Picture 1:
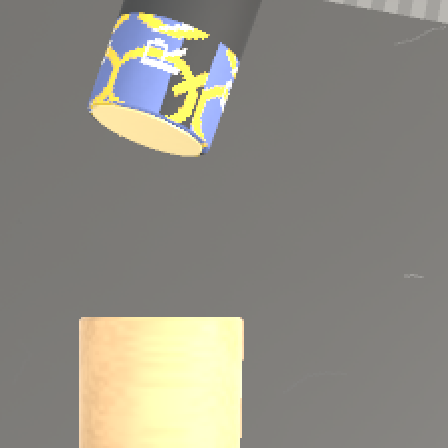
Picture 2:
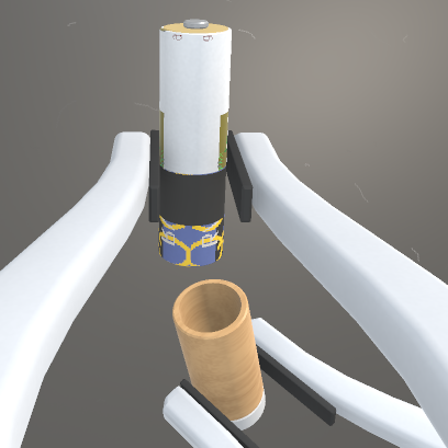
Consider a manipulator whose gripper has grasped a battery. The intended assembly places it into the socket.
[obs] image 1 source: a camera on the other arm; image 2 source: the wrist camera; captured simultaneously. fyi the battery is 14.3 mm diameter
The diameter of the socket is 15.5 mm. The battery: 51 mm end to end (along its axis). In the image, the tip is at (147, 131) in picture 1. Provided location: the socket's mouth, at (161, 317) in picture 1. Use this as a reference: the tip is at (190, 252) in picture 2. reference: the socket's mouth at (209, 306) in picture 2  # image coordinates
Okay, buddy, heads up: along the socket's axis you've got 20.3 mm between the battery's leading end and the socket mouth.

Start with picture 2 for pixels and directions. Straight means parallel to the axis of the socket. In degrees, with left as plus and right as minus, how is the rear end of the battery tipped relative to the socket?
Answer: -13°
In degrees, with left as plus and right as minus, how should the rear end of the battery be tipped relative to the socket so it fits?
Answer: +13°
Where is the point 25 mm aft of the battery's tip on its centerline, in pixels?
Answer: (193, 146)
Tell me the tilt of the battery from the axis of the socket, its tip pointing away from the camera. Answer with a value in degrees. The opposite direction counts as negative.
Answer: -15
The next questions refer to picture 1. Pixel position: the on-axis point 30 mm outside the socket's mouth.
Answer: (164, 39)
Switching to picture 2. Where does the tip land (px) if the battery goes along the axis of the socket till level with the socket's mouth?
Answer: (205, 311)
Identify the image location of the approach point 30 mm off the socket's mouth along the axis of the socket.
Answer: (188, 214)
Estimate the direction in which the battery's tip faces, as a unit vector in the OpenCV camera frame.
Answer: [-0.01, 0.94, 0.33]
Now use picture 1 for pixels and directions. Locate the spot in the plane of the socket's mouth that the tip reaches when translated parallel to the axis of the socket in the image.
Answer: (145, 317)
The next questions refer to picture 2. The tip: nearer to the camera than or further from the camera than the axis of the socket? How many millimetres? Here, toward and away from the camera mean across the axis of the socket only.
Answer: 1.3 mm nearer
